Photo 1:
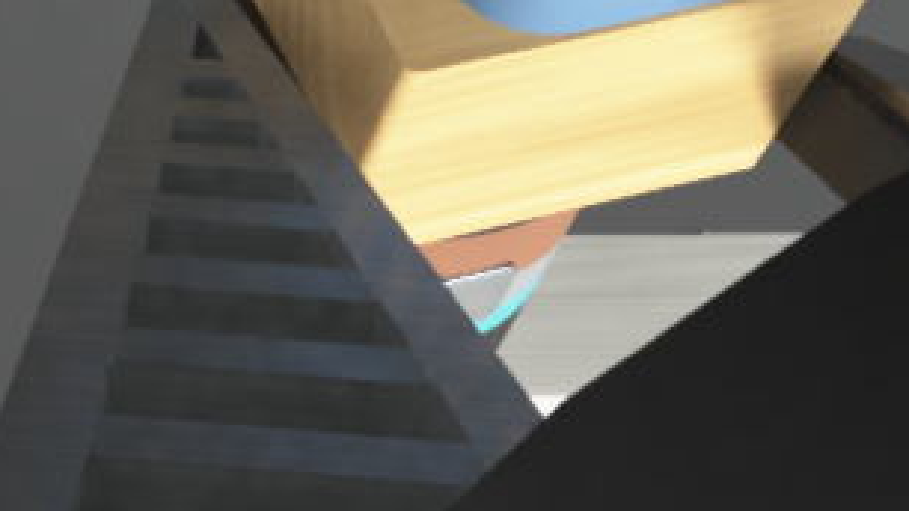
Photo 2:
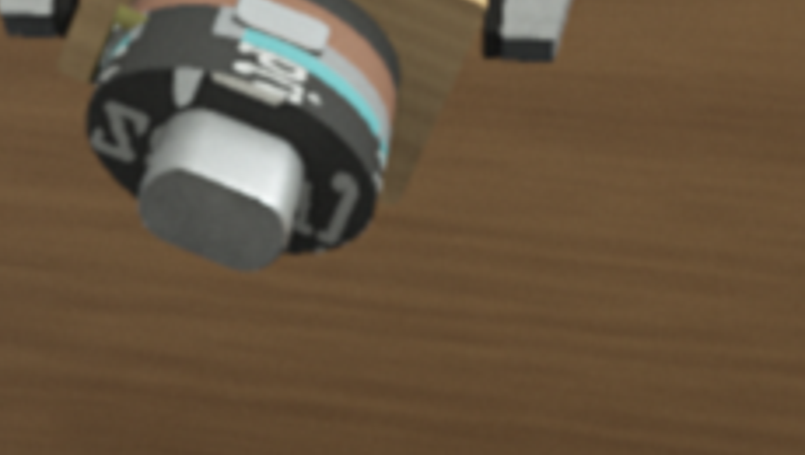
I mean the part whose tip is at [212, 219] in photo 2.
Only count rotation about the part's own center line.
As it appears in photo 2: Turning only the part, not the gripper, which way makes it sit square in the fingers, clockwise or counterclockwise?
Counterclockwise
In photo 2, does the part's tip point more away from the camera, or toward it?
Toward
